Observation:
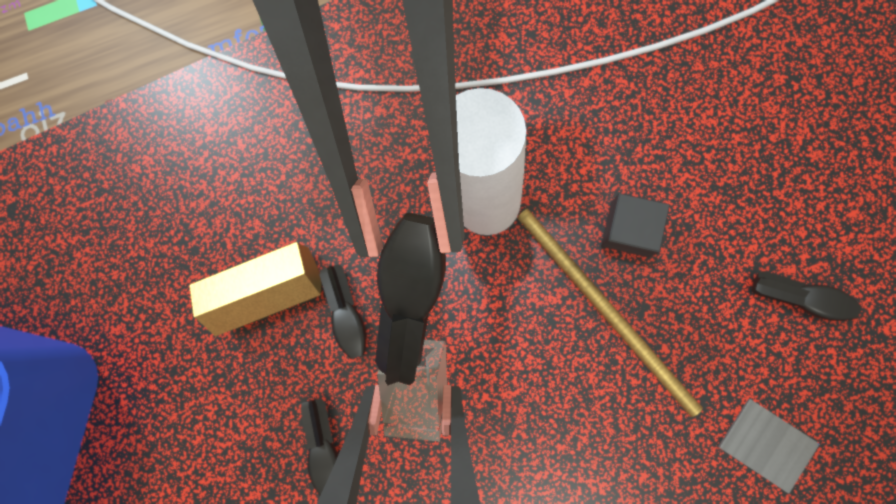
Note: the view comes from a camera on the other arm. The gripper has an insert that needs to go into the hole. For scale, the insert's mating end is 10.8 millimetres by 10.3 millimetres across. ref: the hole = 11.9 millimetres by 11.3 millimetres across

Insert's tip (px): (397, 374)
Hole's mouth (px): (412, 356)
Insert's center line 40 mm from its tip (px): (417, 227)
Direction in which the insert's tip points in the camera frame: [-0.15, 0.84, 0.53]
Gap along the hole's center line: 4.7 mm
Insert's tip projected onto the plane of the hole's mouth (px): (399, 389)
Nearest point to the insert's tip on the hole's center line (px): (411, 341)
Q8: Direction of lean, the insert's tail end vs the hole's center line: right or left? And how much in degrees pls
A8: Right, 9 deg
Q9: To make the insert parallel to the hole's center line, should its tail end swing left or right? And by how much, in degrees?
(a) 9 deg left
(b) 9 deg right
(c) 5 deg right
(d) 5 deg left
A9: a
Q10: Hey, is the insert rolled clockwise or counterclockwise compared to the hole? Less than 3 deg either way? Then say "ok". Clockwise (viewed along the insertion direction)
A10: ok
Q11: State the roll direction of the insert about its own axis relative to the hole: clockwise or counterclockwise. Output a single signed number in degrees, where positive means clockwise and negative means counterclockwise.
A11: 1
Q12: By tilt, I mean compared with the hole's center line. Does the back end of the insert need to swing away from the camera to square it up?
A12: Yes
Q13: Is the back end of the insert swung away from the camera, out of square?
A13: No
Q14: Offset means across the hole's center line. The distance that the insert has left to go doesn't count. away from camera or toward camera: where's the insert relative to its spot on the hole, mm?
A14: toward camera, 11.4 mm
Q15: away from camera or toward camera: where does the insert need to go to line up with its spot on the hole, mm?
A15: away from camera, 11.4 mm
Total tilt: 10 deg
